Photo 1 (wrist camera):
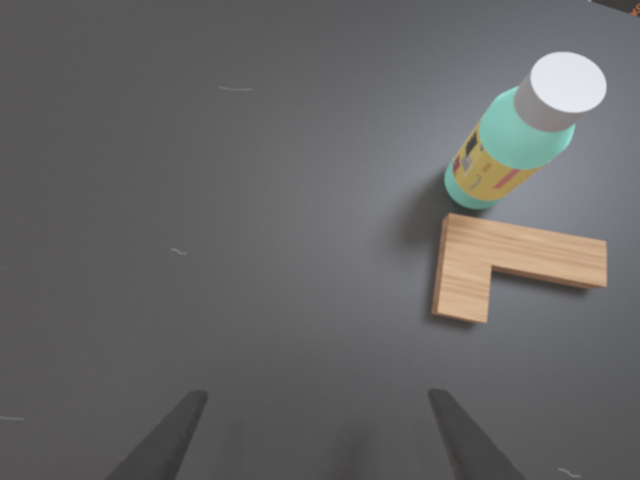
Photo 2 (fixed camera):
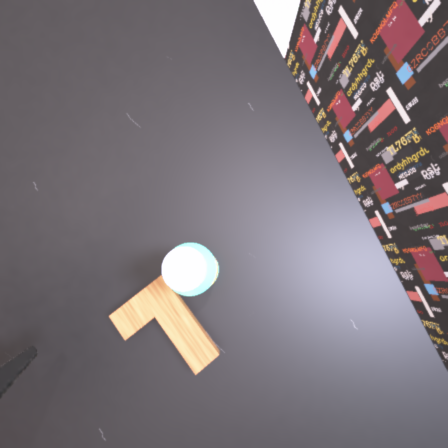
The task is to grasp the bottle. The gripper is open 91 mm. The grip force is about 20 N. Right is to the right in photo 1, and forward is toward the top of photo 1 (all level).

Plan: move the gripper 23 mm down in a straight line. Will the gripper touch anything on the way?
No.
